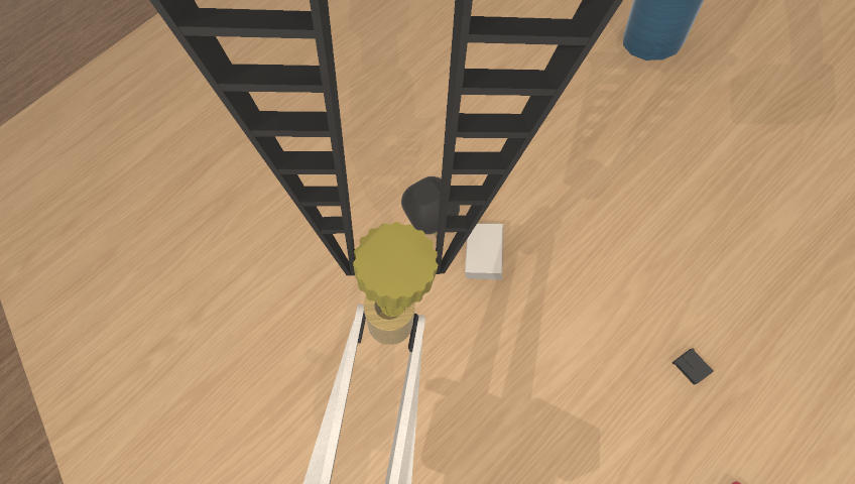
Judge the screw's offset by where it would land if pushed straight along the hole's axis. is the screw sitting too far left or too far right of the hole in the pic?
too far right

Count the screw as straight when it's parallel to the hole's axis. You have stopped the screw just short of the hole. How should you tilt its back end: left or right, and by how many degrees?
Left, 2.0°

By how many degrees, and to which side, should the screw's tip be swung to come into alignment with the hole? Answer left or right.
2.0 degrees, right
